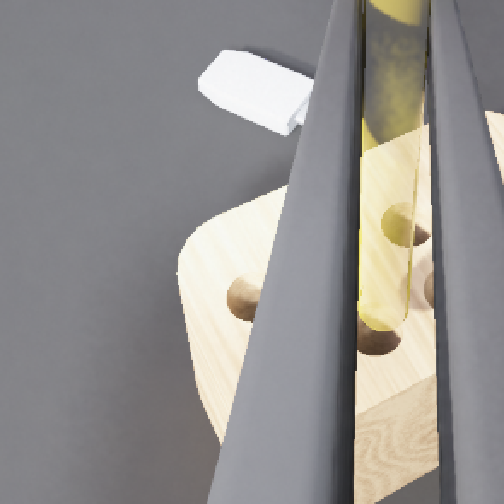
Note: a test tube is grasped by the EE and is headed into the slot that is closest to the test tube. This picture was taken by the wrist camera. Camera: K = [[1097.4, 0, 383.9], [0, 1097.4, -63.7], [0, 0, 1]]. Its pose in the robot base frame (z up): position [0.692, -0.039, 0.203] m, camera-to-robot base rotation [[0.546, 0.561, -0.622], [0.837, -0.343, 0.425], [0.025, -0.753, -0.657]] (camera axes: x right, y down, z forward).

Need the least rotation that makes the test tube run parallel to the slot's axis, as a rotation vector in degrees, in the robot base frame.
[0, 0, 0]
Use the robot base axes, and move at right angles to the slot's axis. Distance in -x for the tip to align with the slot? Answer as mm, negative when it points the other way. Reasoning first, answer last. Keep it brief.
Move right ≈ -1.2 mm, along [0.57, 0.82, 0.00]
Move away from the camera ≈ 0.3 mm, along [-0.82, 0.57, 0.00]
x: -1.2 × 0.57 + 0.3 × -0.82 = -0.9 mm
Final answer: +0.9
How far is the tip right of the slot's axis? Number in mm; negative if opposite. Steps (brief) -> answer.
Tip at (383, 310), slot at (375, 328)
Gap along the axis ≈ 6.3 mm
Pushed straight in, it lands at (382, 330)
Its miss has a component of 7.4 px right
Scale that way ≈ 6.14 px/mm
Offset = 7.4 / 6.14 = 1.2 mm
Final answer: +1.2
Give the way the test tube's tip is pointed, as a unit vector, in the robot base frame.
[0.00, 0.00, -1.00]
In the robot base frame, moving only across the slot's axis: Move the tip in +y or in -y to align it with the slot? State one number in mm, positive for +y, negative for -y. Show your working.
Move right ≈ -1.2 mm, along [0.57, 0.82, 0.00]
Move away from the camera ≈ 0.3 mm, along [-0.82, 0.57, 0.00]
y: -1.2 × 0.82 + 0.3 × 0.57 = -0.8 mm
Final answer: -0.8
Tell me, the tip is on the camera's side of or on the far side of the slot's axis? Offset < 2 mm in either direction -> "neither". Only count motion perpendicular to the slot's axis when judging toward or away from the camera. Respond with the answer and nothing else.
neither
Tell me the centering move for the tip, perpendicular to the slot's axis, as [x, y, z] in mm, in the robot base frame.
[-0.9, -0.8, 0.0]
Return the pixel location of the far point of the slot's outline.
(376, 302)
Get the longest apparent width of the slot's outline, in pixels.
58 px
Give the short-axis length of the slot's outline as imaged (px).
53 px
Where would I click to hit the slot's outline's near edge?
(373, 356)
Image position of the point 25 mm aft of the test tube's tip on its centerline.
(387, 218)
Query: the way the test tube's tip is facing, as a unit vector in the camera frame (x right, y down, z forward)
[-0.02, 0.75, 0.66]
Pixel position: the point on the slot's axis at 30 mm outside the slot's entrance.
(379, 221)
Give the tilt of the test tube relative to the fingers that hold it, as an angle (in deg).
84°
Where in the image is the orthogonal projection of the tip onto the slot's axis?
(375, 308)
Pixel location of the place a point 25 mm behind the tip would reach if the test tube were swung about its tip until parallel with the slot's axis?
(387, 218)
